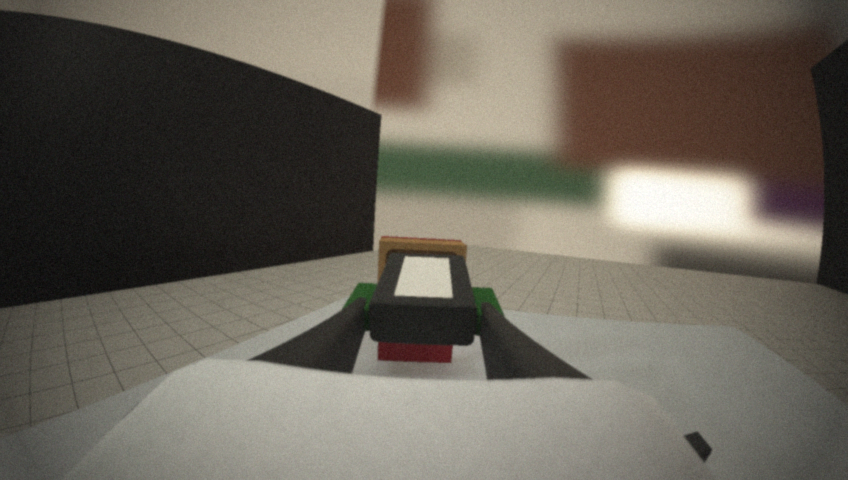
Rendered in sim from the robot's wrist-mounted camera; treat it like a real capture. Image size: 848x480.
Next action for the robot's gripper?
Tilt the grasped part's rear end 5° to the right and 10° toward the top of the picture, pivoting on its leading end. Move the grasped part 4 mm toward the bottom of the picture. Then slide it straight in.
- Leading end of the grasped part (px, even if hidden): (426, 269)
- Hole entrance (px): (421, 269)
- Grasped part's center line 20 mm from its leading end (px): (425, 289)
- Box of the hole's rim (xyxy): [384, 248, 459, 289]
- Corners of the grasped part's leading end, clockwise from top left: (390, 253), (464, 256), (461, 285), (390, 282)
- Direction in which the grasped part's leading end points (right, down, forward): [0.04, -0.27, 0.96]
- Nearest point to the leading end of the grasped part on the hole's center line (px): (424, 278)
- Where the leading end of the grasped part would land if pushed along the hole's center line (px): (423, 261)
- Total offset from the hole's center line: 4 mm
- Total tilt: 11°
